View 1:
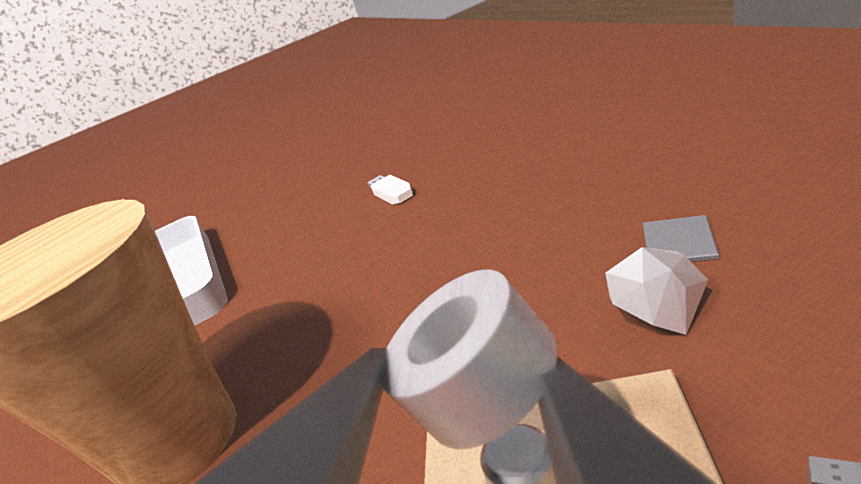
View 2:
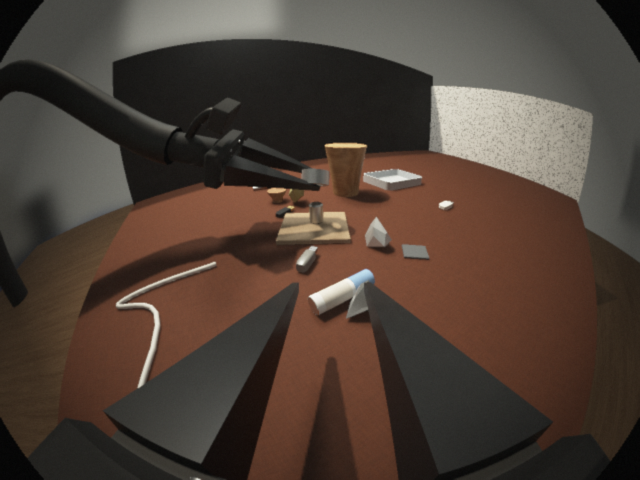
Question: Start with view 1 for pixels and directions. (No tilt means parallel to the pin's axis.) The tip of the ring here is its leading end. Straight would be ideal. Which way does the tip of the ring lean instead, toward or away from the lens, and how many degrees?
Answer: Toward the lens, 10°

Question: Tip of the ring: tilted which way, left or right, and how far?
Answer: 21° to the right
